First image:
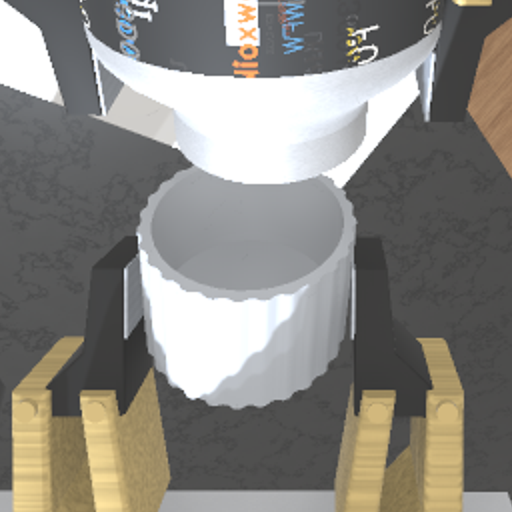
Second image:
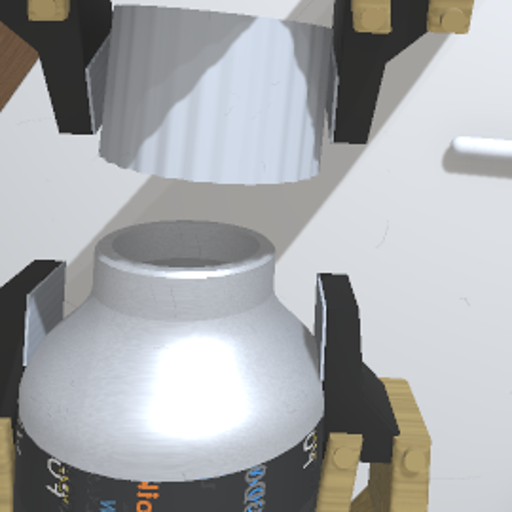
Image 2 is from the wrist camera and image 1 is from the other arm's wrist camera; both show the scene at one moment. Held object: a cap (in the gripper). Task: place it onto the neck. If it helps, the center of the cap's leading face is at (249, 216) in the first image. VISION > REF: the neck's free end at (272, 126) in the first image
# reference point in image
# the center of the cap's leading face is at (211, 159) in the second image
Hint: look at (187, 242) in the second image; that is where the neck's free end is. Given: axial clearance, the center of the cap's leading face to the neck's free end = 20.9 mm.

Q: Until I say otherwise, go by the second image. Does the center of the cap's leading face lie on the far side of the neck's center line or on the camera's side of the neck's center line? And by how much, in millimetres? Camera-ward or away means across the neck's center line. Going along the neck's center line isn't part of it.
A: 6.4 mm to the camera's side
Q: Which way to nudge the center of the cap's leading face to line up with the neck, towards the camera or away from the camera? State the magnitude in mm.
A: 6.4 mm away
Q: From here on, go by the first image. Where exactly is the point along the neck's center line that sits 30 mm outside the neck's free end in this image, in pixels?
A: (275, 229)
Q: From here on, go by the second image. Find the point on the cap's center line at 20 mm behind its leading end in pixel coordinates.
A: (220, 71)
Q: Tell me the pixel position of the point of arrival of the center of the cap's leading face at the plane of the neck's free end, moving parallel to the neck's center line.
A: (206, 251)
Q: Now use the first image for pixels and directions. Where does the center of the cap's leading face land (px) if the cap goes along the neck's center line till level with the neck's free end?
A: (245, 141)
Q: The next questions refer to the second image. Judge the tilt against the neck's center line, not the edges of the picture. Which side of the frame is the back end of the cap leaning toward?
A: Right
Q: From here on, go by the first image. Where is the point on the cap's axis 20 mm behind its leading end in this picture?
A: (248, 281)
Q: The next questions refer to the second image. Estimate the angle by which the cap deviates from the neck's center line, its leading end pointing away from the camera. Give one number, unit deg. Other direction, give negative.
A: +1
